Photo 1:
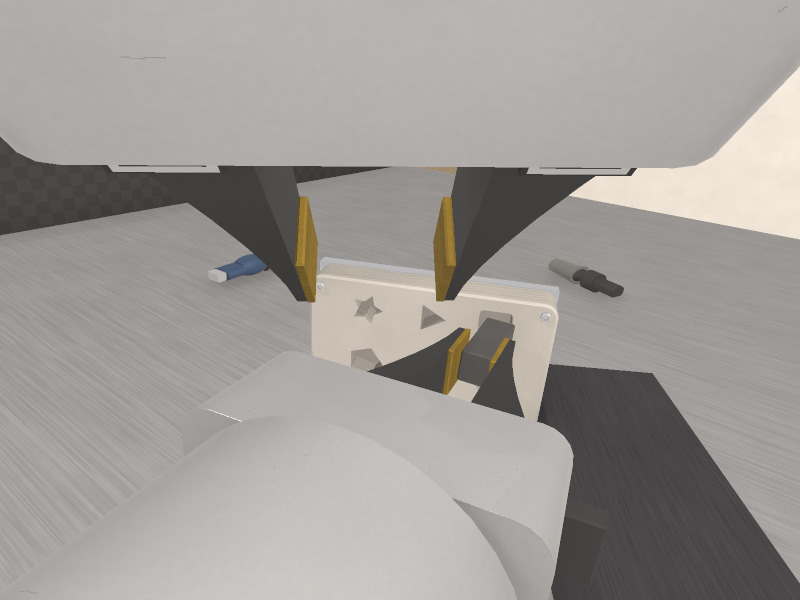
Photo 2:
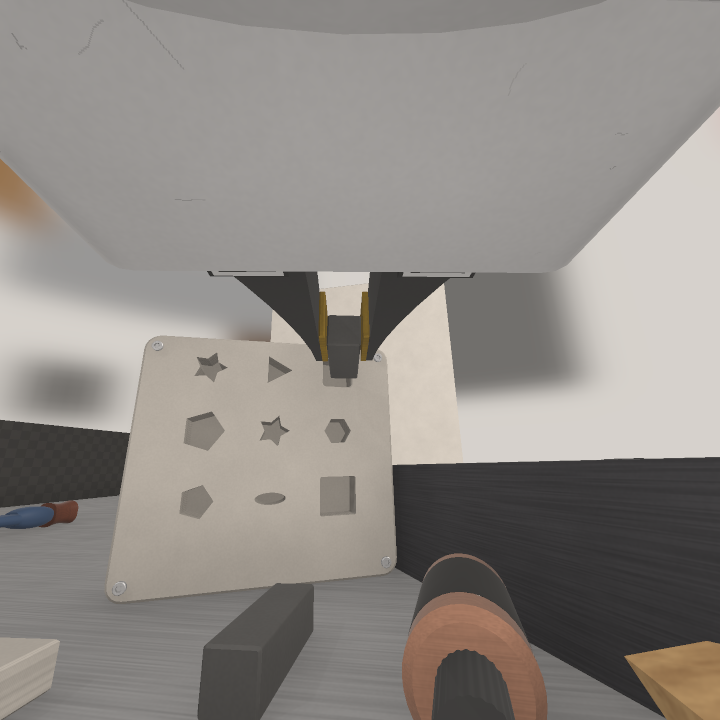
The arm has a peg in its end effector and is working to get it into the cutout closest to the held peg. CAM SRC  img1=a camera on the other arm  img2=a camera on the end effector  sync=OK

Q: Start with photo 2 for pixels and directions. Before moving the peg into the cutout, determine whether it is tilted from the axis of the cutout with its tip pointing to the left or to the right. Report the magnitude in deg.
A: 12 degrees right

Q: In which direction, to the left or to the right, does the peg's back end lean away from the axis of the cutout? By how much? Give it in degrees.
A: 12 degrees left

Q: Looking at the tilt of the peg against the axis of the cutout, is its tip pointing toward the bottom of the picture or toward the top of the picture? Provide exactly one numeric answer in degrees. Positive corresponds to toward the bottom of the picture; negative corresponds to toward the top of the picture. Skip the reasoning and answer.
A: 4

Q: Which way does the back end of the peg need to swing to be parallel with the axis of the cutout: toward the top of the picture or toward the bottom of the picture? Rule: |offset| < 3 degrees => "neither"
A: Down

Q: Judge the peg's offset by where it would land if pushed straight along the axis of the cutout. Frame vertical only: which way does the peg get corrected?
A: Toward the bottom

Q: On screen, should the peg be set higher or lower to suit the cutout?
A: lower
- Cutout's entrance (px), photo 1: (494, 327)
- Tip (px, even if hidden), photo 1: (498, 333)
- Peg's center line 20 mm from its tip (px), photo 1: (487, 351)
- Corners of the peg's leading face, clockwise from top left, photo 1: (487, 318), (514, 325), (508, 349), (483, 342)
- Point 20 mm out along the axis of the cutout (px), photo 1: (492, 349)
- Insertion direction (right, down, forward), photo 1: [0.19, -0.39, 0.90]
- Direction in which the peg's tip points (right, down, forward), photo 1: [0.39, -0.28, 0.88]
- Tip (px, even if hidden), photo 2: (344, 366)
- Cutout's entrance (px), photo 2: (337, 372)
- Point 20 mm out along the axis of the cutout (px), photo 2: (346, 360)
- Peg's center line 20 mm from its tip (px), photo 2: (344, 349)
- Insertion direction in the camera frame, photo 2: [-0.25, 0.29, 0.92]
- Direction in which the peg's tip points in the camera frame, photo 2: [-0.04, 0.37, 0.93]
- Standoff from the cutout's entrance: 7.6 mm
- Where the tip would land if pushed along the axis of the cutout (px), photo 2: (341, 370)
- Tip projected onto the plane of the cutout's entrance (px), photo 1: (498, 326)
